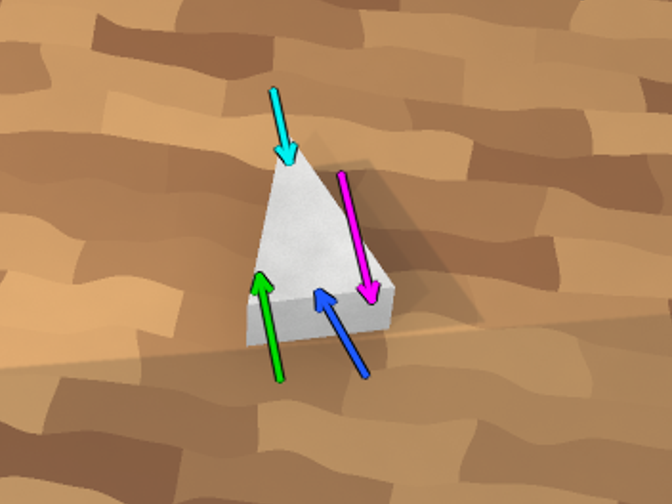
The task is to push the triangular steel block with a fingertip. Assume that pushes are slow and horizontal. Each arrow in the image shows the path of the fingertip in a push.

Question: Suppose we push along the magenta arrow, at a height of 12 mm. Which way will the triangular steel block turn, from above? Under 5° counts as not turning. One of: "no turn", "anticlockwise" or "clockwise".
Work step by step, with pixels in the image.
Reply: The push goes from (341, 174) to (371, 300).
In the image, it goes mostly down.
The center of mass is at (306, 258).
The push's line passes right of the center of mass.
Pushing down, right of the center of mass, turns it clockwise.
Answer: clockwise
